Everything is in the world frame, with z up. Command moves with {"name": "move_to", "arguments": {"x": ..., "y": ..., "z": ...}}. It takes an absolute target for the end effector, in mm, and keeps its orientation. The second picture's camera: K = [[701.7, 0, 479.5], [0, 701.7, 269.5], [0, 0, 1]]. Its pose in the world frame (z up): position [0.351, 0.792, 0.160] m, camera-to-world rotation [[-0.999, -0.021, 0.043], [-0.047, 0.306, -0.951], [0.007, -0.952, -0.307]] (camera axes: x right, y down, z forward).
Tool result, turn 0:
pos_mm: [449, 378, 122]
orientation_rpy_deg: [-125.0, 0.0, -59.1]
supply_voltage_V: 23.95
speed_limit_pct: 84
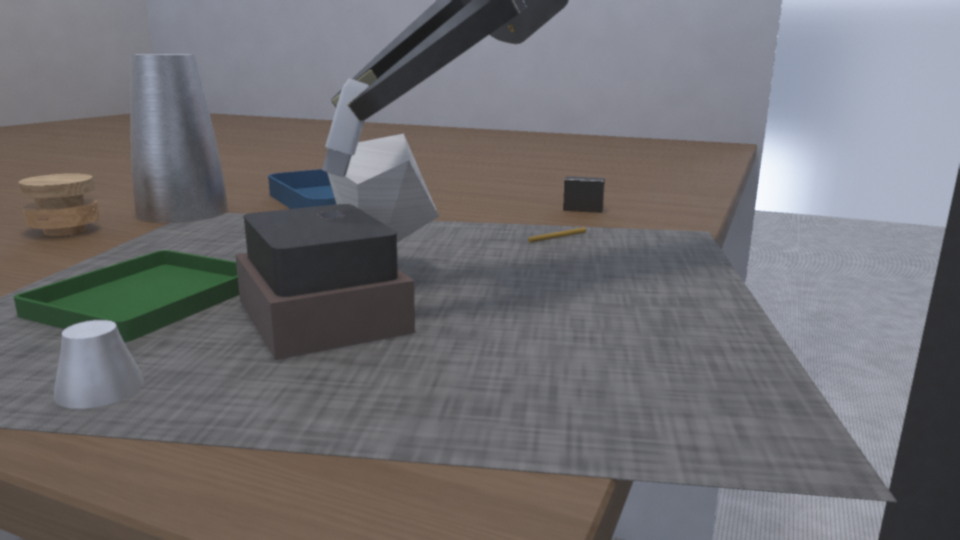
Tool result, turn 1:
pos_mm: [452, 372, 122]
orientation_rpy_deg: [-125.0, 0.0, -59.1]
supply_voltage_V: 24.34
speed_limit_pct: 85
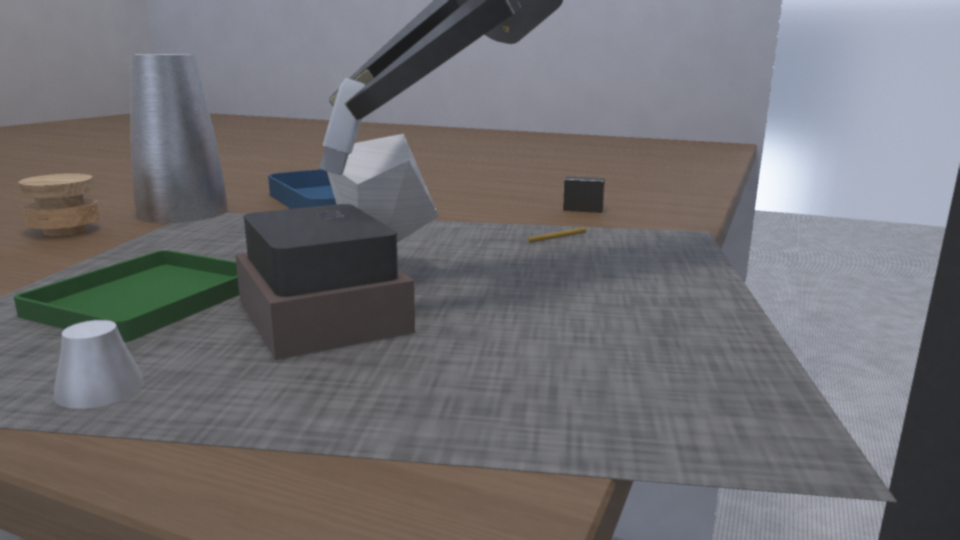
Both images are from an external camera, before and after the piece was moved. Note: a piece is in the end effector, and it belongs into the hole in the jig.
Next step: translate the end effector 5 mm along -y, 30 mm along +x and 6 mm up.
{"name": "move_to", "arguments": {"x": 482, "y": 367, "z": 128}}
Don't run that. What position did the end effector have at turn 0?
[449, 378, 122]
